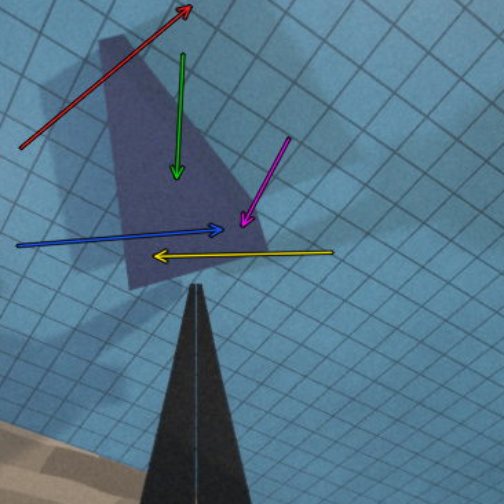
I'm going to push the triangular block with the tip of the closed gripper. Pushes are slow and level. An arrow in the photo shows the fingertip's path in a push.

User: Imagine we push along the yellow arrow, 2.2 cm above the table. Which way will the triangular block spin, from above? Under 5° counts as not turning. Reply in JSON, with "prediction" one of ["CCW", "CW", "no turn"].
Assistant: {"prediction": "CW"}
